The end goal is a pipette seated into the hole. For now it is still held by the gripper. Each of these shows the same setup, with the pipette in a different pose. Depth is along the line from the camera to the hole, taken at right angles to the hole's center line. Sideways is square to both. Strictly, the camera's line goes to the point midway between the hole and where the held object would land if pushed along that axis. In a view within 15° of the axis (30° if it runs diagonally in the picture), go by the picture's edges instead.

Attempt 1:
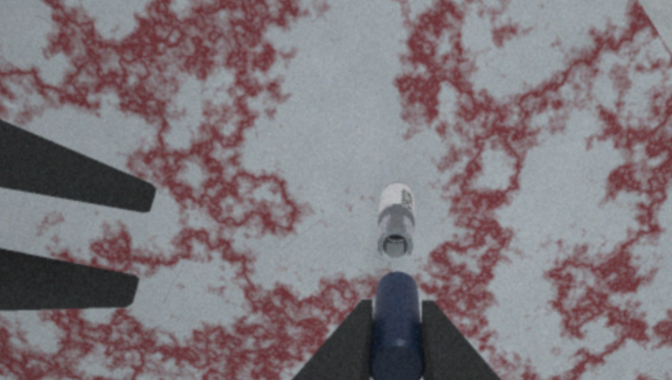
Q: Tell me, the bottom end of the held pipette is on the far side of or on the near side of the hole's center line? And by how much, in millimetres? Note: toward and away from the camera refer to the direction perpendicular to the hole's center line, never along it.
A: far side, 1.2 mm
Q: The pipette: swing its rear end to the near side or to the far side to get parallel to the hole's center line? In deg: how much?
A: far side, 5 degrees
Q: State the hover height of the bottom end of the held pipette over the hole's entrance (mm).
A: 22.0 mm

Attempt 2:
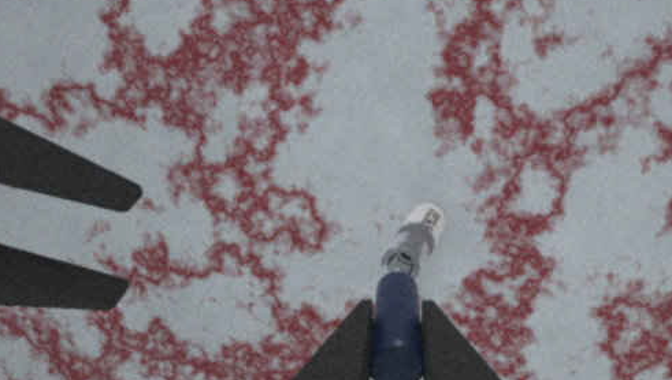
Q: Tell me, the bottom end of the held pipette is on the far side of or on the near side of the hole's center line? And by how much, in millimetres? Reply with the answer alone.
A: far side, 1.6 mm
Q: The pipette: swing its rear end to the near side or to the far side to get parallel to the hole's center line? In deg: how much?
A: far side, 6 degrees
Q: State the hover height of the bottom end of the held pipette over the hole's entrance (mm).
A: 1.0 mm

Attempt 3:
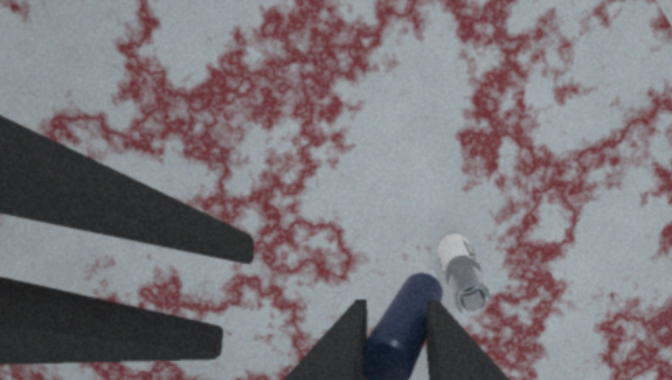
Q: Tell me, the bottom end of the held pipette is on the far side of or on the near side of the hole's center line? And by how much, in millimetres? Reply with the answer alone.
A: near side, 20.3 mm
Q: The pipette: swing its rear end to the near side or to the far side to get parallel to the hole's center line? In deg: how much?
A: far side, 4 degrees
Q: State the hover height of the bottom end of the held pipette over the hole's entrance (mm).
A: 13.6 mm

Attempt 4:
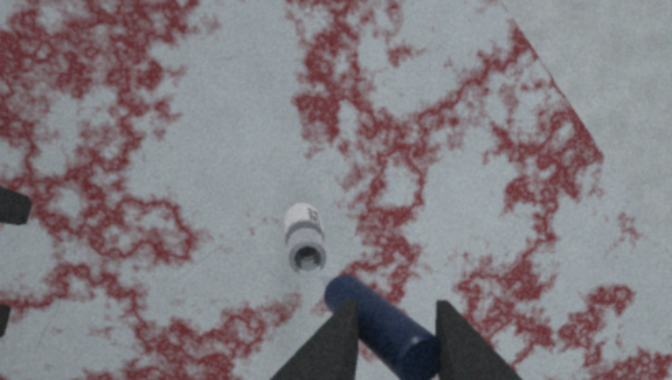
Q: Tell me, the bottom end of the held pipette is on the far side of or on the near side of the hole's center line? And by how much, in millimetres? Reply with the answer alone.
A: far side, 0.6 mm
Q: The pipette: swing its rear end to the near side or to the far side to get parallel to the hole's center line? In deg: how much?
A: near side, 2 degrees
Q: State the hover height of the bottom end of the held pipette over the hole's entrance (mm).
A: 20.9 mm
